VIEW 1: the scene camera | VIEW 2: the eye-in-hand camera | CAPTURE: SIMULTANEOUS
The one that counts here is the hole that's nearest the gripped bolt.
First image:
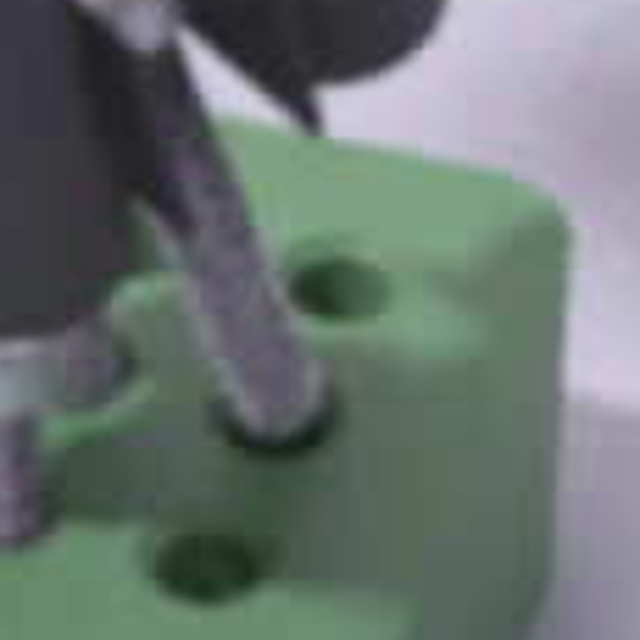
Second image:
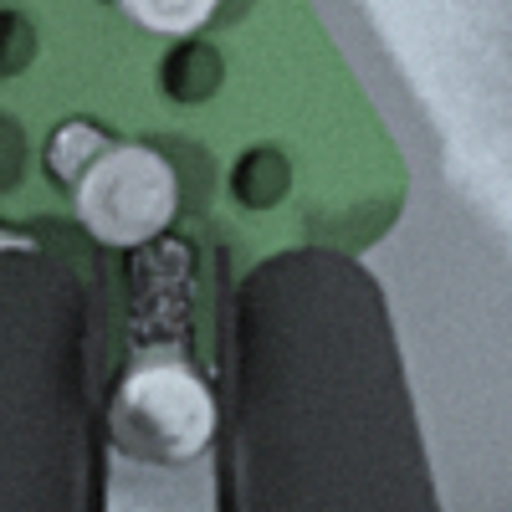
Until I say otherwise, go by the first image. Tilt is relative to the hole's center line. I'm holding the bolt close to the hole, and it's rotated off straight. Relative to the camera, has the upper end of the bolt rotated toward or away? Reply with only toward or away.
toward
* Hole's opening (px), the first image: (276, 412)
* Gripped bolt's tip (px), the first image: (277, 401)
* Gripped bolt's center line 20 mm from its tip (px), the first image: (198, 209)
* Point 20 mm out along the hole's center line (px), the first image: (279, 176)
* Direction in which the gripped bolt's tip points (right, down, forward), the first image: [0.35, 0.64, 0.69]
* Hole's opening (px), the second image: (158, 262)
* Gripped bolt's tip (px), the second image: (161, 265)
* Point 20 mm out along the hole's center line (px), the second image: (222, 325)
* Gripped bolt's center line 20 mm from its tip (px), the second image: (161, 325)
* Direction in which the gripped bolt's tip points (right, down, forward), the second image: [0.00, -0.24, 0.97]
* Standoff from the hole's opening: 1 mm
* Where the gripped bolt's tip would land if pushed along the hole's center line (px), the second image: (158, 262)
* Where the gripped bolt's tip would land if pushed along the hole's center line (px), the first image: (276, 412)

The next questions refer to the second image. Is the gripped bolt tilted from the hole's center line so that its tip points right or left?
Right

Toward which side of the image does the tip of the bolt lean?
Right
